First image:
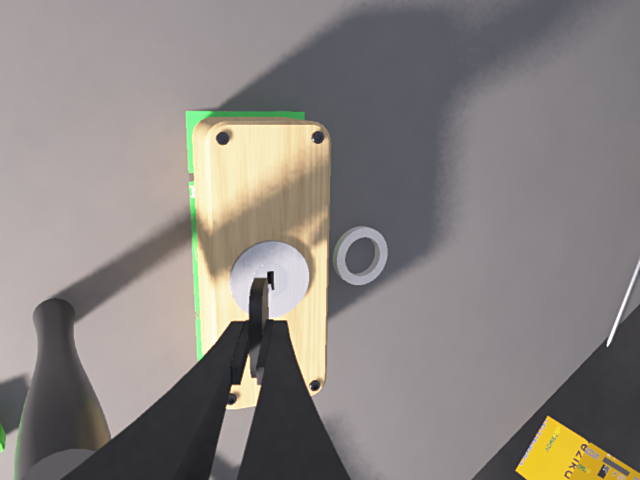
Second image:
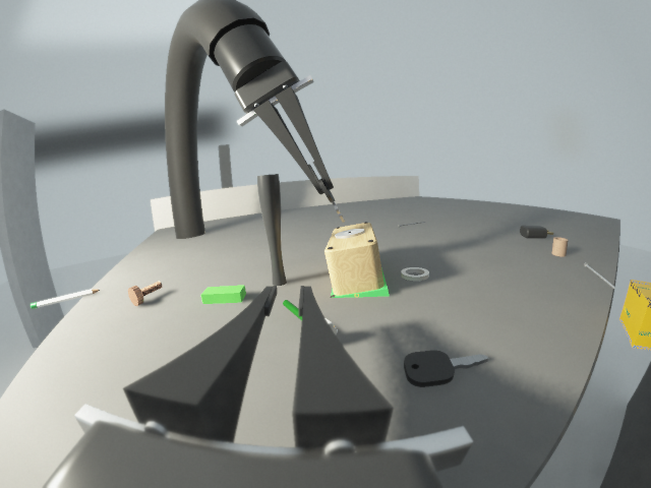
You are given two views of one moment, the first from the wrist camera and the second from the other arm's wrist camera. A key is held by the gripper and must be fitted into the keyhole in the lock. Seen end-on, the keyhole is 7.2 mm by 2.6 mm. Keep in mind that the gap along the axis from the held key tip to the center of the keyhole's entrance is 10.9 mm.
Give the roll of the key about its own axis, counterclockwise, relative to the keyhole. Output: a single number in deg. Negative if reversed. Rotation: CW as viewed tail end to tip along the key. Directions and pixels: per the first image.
0
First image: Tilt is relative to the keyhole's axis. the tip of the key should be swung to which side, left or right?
left
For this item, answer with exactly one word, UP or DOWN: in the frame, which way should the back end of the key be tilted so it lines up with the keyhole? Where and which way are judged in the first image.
DOWN
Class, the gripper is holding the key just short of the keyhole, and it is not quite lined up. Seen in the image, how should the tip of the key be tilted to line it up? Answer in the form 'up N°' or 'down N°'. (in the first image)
up 5°
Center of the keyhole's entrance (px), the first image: (270, 280)
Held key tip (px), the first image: (267, 292)
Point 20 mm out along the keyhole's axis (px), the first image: (285, 300)
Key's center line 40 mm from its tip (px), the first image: (257, 333)
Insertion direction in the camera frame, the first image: [-0.32, -0.24, 0.91]
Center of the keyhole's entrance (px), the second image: (349, 232)
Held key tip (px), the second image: (343, 221)
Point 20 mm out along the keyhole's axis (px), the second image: (345, 211)
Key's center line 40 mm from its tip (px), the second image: (323, 185)
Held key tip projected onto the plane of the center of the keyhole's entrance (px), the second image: (346, 232)
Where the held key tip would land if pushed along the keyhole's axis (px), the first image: (260, 281)
